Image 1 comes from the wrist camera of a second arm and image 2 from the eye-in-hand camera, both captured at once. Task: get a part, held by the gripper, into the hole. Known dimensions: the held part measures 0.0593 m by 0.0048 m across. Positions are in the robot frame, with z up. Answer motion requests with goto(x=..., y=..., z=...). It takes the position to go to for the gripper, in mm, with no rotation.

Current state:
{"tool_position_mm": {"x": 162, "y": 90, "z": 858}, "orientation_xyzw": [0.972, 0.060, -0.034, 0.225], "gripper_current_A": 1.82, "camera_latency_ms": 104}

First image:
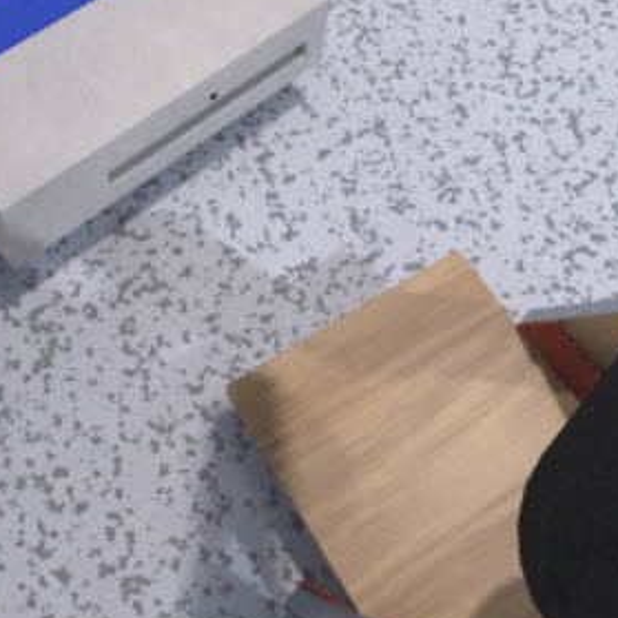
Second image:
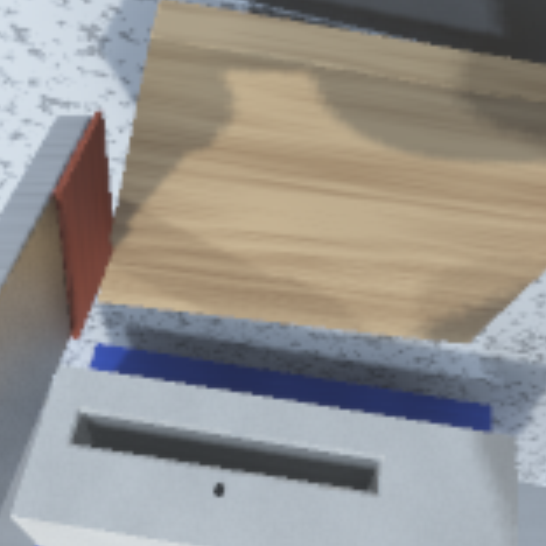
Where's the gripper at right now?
{"x": 162, "y": 90, "z": 858}
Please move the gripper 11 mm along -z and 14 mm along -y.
goto(x=162, y=76, z=847)
